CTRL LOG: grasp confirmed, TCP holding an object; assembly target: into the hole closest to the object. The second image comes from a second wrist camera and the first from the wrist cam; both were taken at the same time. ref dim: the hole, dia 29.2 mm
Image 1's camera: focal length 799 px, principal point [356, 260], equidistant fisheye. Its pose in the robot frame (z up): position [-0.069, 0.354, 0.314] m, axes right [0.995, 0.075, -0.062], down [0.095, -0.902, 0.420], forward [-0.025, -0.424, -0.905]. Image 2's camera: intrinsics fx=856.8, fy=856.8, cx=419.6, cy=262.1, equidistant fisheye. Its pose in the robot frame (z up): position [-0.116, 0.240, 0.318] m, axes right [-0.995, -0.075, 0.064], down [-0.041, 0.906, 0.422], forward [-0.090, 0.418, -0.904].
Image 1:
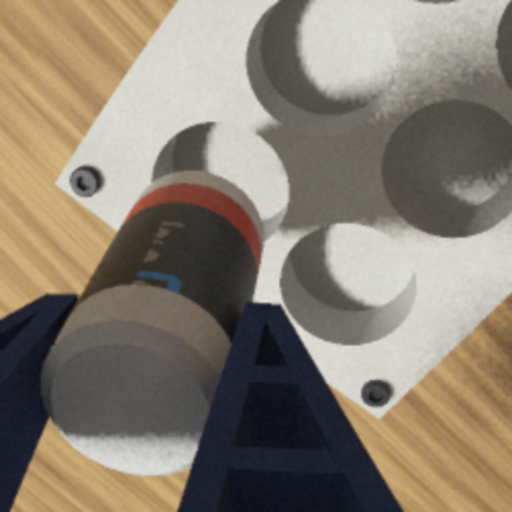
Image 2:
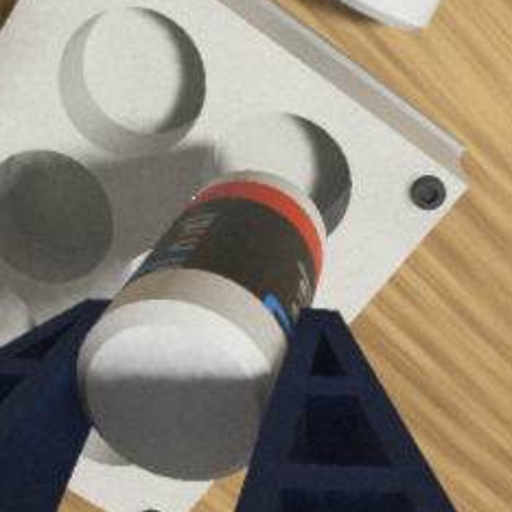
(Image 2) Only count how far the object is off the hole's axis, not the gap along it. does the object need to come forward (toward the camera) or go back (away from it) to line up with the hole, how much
forward, 1 mm

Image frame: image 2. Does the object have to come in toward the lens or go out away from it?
in

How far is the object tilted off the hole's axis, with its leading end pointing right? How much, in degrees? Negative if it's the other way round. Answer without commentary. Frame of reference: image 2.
5

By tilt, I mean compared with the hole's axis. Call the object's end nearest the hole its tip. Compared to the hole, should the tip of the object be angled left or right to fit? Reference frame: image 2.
Left.

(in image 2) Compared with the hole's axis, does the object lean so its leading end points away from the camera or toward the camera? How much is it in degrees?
Away, 1°

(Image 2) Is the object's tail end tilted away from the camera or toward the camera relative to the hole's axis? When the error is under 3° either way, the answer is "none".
none

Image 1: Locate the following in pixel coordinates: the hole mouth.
[218, 190]

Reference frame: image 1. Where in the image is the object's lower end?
[197, 230]

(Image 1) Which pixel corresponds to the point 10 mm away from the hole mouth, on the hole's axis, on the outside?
[207, 207]

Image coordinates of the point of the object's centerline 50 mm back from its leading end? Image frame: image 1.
[134, 400]

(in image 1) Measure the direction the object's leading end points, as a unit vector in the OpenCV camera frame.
[-0.01, -0.46, 0.89]

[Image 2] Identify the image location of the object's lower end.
[255, 236]

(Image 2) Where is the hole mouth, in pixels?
[275, 185]

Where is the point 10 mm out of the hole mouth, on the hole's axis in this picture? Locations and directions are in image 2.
[270, 204]

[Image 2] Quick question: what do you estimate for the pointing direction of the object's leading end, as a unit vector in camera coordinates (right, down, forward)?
[0.01, -0.39, 0.92]

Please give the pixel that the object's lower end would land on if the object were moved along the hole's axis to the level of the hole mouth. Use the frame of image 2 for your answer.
[269, 189]

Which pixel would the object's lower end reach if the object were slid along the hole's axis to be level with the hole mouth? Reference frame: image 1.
[225, 186]

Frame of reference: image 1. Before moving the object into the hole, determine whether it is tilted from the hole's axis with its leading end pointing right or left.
Left
